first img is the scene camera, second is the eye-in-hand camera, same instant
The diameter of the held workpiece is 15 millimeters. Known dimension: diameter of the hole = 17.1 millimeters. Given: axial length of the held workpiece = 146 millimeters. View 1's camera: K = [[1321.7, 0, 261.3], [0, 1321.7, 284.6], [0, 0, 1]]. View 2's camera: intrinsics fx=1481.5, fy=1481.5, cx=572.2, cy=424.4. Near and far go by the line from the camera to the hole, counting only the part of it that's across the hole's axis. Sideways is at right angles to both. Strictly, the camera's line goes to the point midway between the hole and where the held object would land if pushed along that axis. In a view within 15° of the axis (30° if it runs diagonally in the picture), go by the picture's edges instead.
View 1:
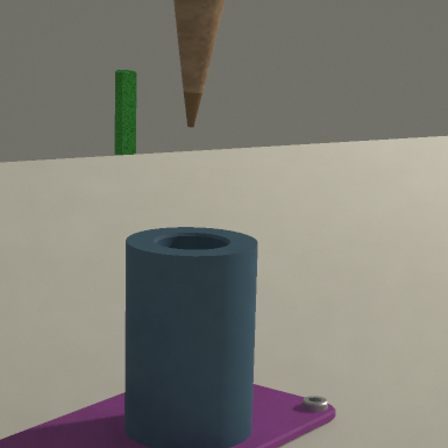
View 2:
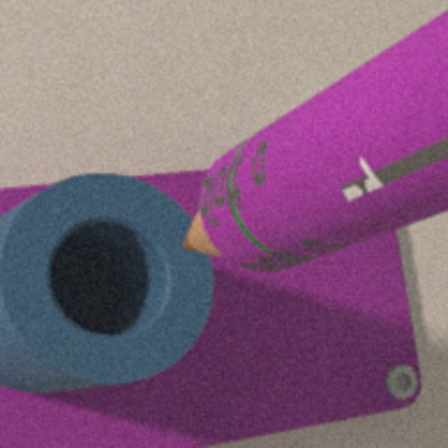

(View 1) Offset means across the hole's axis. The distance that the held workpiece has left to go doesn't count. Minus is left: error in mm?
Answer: -0.9 mm

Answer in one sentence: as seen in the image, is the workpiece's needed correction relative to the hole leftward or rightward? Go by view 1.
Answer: Its needed correction is rightward.

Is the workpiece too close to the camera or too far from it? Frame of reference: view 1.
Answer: Too close

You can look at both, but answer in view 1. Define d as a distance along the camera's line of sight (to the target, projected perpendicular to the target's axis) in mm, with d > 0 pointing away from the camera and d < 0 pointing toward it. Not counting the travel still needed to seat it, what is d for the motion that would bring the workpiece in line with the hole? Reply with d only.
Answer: 3.5

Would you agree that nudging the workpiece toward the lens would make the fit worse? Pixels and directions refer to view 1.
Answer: Yes

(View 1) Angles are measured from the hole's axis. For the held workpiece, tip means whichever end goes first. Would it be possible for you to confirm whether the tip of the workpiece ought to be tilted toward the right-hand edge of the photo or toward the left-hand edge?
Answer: It ought to be tilted toward the right-hand edge.

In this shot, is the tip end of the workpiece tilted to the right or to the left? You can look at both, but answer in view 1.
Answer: It's tilted to the left.

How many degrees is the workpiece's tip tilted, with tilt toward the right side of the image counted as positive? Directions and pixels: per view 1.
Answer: -3°
